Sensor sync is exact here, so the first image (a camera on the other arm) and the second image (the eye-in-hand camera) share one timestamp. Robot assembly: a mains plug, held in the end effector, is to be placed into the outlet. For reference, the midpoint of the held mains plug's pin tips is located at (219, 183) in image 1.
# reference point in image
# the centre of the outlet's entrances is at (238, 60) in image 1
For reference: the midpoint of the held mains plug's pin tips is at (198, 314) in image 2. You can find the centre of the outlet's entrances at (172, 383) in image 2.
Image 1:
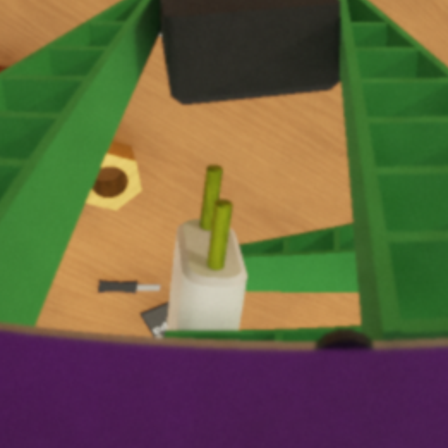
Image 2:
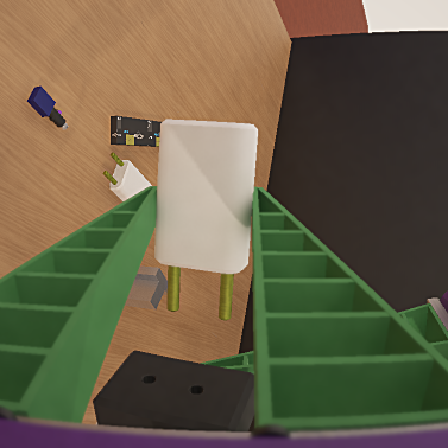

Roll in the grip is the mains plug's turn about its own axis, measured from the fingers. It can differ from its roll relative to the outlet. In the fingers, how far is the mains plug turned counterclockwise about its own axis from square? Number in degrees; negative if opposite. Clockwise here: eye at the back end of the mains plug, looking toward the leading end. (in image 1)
-14
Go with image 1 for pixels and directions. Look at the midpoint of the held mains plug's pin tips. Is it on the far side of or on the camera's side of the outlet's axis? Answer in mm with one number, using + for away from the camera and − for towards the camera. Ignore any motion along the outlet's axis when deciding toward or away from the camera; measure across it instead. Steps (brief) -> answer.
Image 1: leading end at (219, 183), outlet at (238, 60)
Image 2: leading end at (198, 314), outlet at (172, 383)
Let g be the gap along the axis, d the offset away from image 1's camera, and s the offset to the right in image 1
s ≈ -6.4 mm
In image 1 it looks 29.4 mm out along the axis: 0.95 g - 0.31 d - 0.01 s = 29.4
In image 2 it looks 10.9 mm across the axis (right is positive): -0.95 d - 0.32 s = 10.9
Solving: g = 27.8 mm, d = -9.3 mm
Answer: -9.3
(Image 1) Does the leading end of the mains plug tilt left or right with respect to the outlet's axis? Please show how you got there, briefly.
Leading end at (219, 183)
30 mm back along its center line: (205, 285)
If it were straight, that would be at (227, 284)
The difference has a component of 21.9 px left
At about 3.85 px/mm, that's 21.9 / 3.85 = 5.7 mm
Its back end leans asin(5.7 / 30) = 11° that way, so its leading end points right
Answer: right
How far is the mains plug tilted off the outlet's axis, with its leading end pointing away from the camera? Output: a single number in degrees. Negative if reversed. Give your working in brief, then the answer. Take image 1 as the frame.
Leading end at (219, 183)
30 mm back along its center line: (205, 285)
If it were straight, that would be at (227, 284)
The difference has a component of 1.8 px towards the camera
At about 2.21 px/mm, that's 1.8 / 2.21 = 0.8 mm
Its back end leans asin(0.8 / 30) = 2° that way, so its leading end points away from the camera
Answer: 2
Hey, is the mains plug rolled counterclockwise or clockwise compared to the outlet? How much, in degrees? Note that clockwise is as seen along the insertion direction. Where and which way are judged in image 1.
counterclockwise, 1°
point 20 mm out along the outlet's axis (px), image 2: (168, 339)
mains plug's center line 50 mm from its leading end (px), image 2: (206, 169)
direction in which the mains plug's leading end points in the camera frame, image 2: [-0.07, 0.98, 0.17]
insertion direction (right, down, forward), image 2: [-0.02, 0.94, 0.35]
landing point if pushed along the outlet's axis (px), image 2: (200, 376)
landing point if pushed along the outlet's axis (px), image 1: (211, 74)
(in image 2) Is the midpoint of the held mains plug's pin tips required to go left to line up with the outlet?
yes
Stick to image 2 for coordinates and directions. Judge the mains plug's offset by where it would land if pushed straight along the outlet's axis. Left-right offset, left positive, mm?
-10.8 mm
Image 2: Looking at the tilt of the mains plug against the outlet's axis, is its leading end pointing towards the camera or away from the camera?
towards
